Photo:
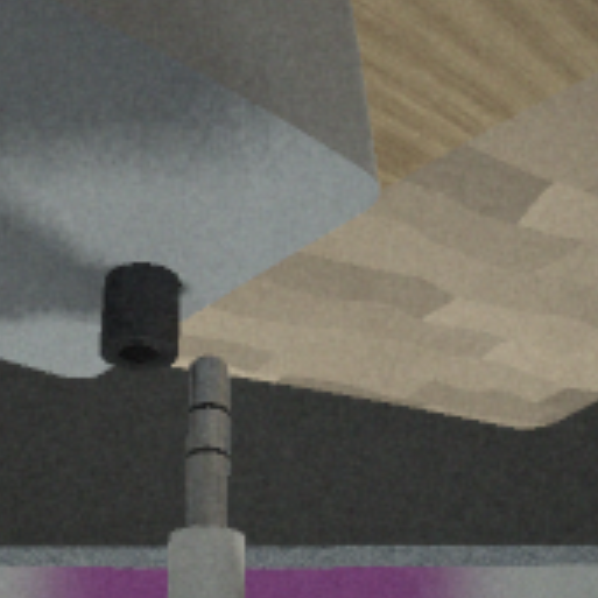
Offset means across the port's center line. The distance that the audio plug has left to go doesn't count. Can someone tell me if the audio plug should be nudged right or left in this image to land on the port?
It should be nudged left.
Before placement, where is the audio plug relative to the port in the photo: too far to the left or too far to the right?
It's too far to the right.
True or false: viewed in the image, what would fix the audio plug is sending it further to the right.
False
